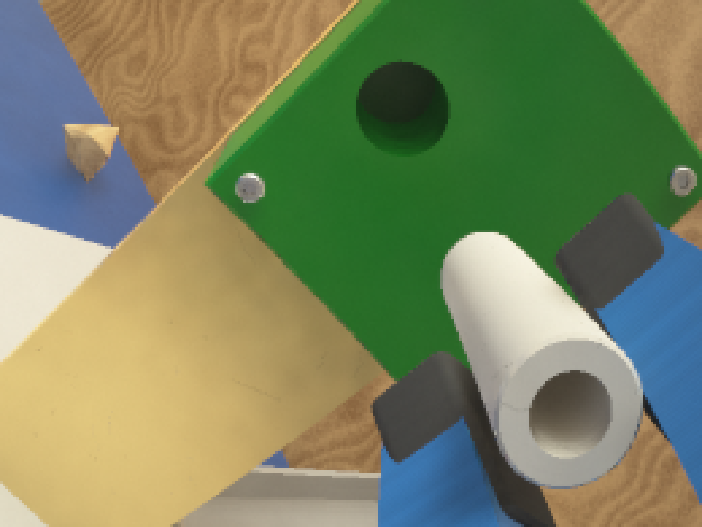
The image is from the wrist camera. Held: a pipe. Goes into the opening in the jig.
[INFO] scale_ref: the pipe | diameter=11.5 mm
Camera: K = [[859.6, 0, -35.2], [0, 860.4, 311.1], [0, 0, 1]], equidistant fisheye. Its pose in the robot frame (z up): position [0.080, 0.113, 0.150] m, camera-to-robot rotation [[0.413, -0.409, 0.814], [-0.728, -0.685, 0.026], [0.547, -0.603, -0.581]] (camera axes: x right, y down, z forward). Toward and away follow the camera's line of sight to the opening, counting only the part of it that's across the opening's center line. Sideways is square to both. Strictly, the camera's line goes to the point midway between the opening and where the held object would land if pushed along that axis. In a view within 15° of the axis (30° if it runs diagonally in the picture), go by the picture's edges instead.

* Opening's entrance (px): (403, 109)
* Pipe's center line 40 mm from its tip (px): (546, 374)
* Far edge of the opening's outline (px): (419, 154)
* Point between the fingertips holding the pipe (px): (523, 328)
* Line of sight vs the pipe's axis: 13°
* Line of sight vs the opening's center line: 12°
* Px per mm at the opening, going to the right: 6.4
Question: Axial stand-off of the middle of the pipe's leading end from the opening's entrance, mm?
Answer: Hard to tell from nearly end-on: probably 25 to 40 mm. A side view would settle it.
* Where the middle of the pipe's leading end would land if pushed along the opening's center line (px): (460, 206)
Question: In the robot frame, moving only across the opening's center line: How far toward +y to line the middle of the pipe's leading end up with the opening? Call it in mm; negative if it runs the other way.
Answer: 17.2
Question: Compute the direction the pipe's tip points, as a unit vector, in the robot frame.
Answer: [0.98, -0.14, -0.13]
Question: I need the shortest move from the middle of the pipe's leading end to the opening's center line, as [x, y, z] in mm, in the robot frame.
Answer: [0.0, 17.2, 3.6]
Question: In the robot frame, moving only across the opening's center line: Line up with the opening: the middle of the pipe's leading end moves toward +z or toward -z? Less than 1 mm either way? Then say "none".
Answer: +z
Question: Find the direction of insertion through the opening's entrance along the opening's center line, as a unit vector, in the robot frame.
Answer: [1.00, 0.00, 0.00]
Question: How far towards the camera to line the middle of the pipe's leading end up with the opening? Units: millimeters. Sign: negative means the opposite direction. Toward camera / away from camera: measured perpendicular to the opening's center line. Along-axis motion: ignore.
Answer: 17.1
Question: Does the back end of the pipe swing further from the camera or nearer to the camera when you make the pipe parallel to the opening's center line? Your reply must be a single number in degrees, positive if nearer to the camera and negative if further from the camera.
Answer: -11
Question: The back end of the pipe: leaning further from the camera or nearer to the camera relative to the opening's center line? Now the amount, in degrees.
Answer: Nearer, 11°
